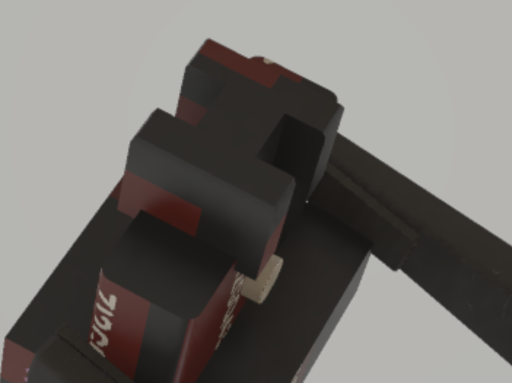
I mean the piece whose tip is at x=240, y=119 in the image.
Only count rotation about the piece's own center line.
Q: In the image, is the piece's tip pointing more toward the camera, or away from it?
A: Toward

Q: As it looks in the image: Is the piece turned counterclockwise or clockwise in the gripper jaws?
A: Counterclockwise

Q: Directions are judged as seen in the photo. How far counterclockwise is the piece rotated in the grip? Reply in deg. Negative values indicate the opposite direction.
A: 9.1

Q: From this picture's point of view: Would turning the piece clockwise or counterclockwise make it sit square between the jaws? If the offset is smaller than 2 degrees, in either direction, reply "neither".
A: Clockwise

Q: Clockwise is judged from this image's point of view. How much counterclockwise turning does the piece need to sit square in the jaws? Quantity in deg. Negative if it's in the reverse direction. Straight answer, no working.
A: -9.1
